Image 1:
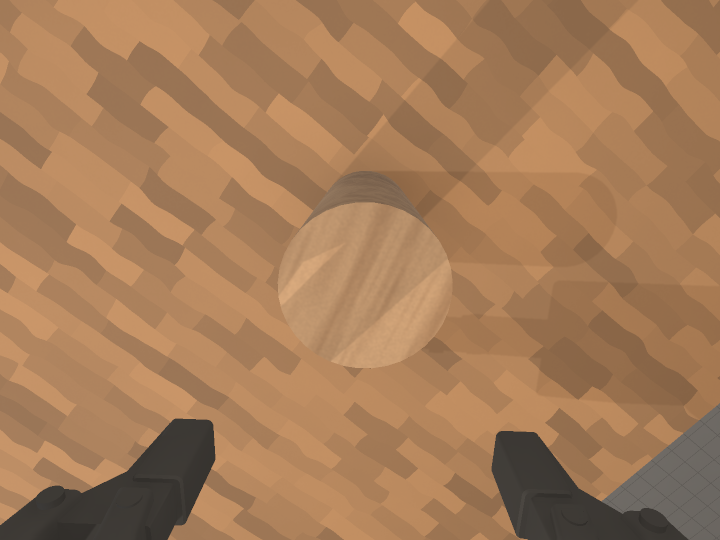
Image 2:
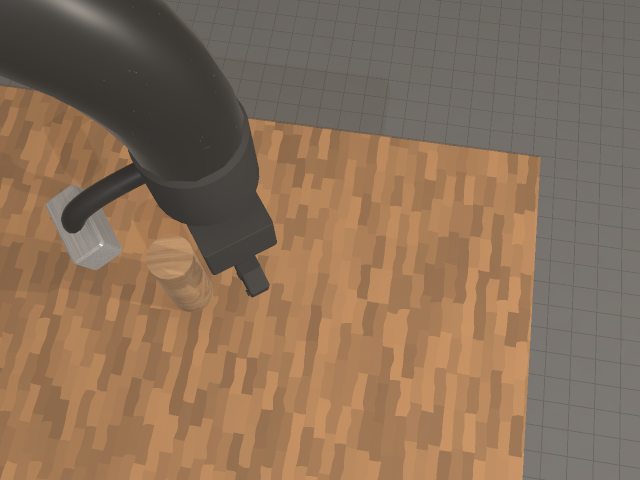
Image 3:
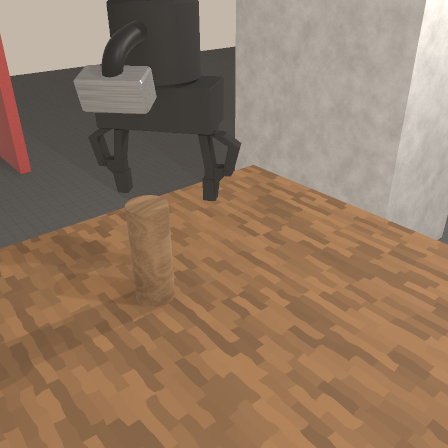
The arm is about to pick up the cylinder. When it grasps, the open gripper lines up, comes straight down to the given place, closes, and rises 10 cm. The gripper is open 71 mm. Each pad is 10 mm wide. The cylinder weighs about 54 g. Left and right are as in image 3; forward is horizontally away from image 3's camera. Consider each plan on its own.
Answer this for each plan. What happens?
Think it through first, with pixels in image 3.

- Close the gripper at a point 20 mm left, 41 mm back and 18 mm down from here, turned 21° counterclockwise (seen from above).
Open fingertips: [97, 236] and [181, 229]
Their height above the table: 64 mm
Way in: clear.
The fingers overlap it by 29 mm from their tips.
Width at the pads: 37 mm
Once gripped, the pads press on it about 5° from head-on.
Weight: about 54 g
Center of mass: [151, 252], 6 mm horizontally from the middle of where it's gripped
The pads can hold that.
Answer: It's held firmly, and lifts cleanly.

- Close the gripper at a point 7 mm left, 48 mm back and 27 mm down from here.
Open fingertips: [115, 241] and [194, 251]
Their height above the table: 55 mm
Way in: clear.
The fingers overlap it by 38 mm from their tips.
Width at the pads: 35 mm
Once gripped, the pads press on it head-on.
Weight: about 54 g
Center of mass: [151, 252], 2 mm horizontally from the middle of where it's gripped
The pads can hold that.
Answer: It's held firmly, and lifts cleanly.
